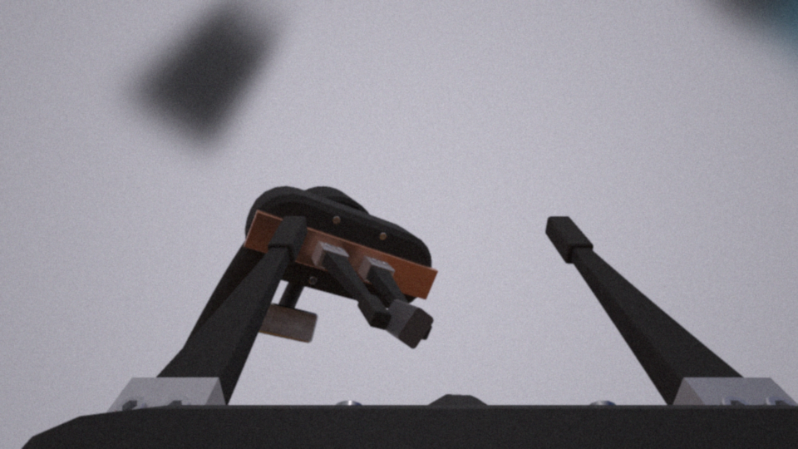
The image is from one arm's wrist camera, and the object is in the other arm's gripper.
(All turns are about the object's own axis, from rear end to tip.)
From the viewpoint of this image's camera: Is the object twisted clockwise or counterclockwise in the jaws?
clockwise
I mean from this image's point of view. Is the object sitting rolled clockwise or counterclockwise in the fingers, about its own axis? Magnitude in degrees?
clockwise, 20°
